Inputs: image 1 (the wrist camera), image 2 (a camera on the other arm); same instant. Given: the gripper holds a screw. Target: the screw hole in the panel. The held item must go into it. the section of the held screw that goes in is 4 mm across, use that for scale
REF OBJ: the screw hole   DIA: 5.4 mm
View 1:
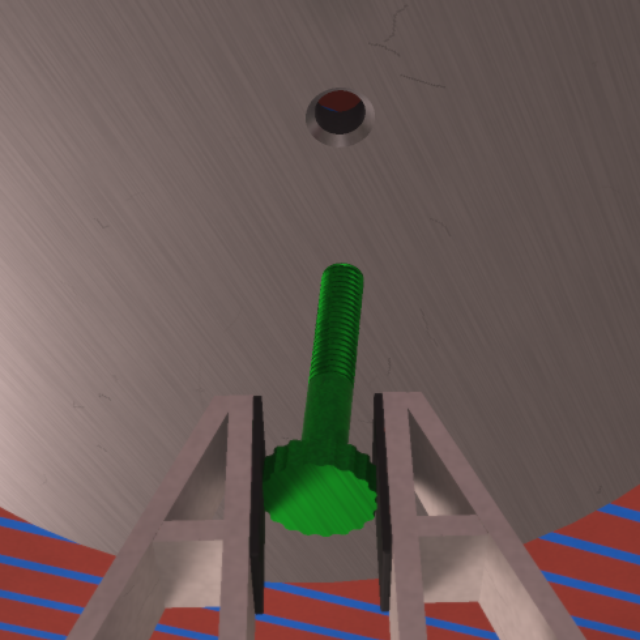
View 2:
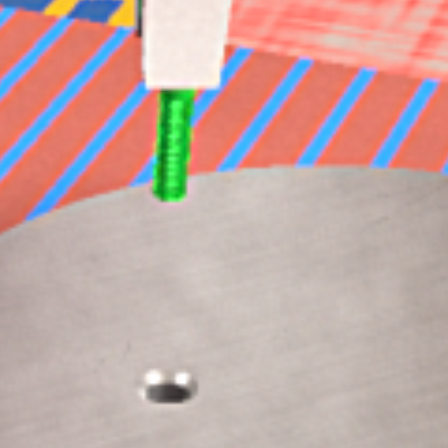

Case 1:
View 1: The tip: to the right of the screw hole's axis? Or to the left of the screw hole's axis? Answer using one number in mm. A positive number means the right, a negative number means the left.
0

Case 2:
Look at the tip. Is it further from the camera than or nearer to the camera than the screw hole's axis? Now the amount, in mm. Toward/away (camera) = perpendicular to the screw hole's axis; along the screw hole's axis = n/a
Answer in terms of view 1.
nearer, 1 mm

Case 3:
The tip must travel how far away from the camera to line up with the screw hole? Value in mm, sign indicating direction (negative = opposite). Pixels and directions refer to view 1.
+1

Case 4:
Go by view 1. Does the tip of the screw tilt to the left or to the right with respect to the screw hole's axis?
right

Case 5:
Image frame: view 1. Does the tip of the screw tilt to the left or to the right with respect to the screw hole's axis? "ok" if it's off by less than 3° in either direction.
right

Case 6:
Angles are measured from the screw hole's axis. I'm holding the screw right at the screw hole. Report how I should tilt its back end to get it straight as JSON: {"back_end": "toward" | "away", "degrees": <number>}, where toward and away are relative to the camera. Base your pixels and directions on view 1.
{"back_end": "toward", "degrees": 2}

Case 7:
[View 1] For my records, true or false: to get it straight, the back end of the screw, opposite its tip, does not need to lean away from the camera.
True
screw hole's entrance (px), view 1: [340, 118]
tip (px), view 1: [343, 277]
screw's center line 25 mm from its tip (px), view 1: [318, 494]
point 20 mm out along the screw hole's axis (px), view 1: [345, 242]
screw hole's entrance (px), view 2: [167, 387]
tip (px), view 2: [169, 193]
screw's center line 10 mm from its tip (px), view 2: [175, 117]
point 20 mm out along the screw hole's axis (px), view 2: [172, 235]
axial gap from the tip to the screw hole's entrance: 26 mm
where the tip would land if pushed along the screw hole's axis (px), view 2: [163, 389]
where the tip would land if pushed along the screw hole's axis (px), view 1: [336, 113]
